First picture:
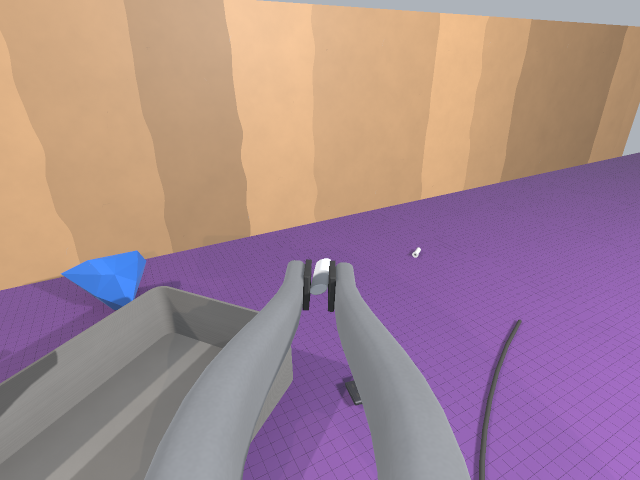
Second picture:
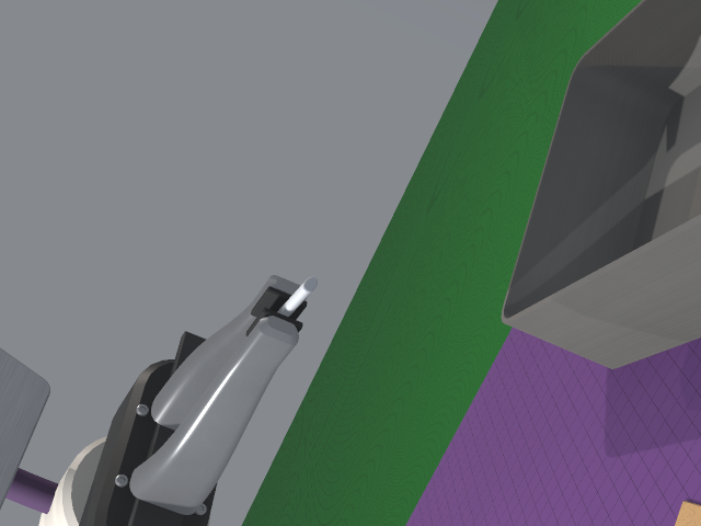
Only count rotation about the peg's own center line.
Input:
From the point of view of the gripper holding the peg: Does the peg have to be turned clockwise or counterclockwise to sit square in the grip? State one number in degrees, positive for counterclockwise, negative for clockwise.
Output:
-24

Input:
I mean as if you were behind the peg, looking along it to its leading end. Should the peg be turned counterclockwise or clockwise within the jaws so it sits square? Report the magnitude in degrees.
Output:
24° clockwise

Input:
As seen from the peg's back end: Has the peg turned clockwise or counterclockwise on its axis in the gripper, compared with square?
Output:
Counterclockwise
